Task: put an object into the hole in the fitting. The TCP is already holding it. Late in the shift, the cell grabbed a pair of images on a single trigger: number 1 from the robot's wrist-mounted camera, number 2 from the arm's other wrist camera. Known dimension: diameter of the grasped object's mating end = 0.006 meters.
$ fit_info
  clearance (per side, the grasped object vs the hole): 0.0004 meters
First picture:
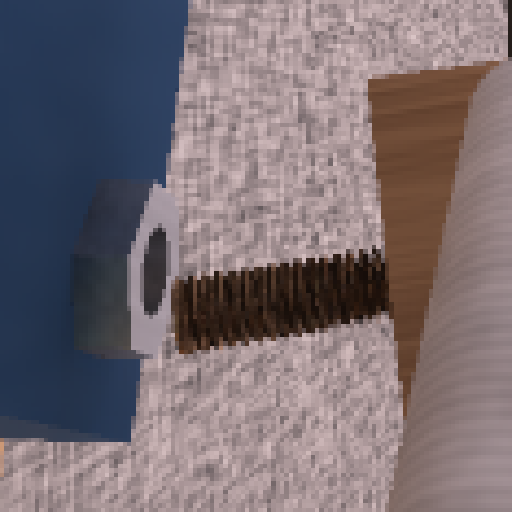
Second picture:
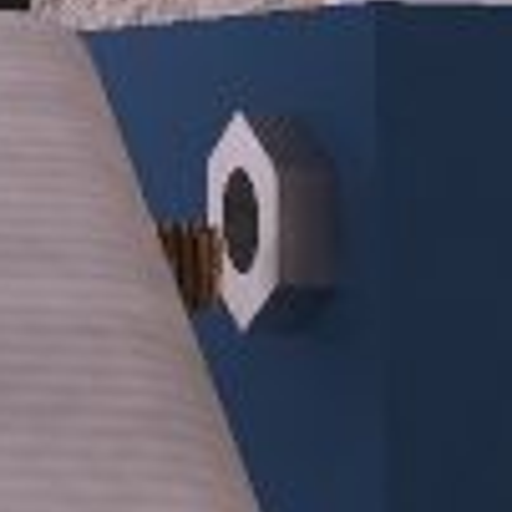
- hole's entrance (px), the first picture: [155, 271]
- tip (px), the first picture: [178, 316]
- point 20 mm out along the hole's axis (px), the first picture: [420, 278]
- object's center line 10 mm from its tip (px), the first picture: [316, 294]
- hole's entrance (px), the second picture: [240, 220]
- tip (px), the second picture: [215, 270]
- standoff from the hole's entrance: 3 mm
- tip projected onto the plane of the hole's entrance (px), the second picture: [262, 271]
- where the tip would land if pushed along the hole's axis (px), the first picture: [137, 315]

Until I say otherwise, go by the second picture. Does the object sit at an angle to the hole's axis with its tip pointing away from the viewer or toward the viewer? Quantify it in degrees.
11.3 degrees toward

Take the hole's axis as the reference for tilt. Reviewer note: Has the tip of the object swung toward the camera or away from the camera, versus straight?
The tip has swung 11.3° toward the camera.

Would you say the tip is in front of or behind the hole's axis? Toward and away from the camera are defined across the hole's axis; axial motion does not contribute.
in front

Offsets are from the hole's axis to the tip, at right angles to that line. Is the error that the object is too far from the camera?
No

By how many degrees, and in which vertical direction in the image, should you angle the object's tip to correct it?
5.2° up

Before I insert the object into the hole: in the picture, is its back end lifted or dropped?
Lifted
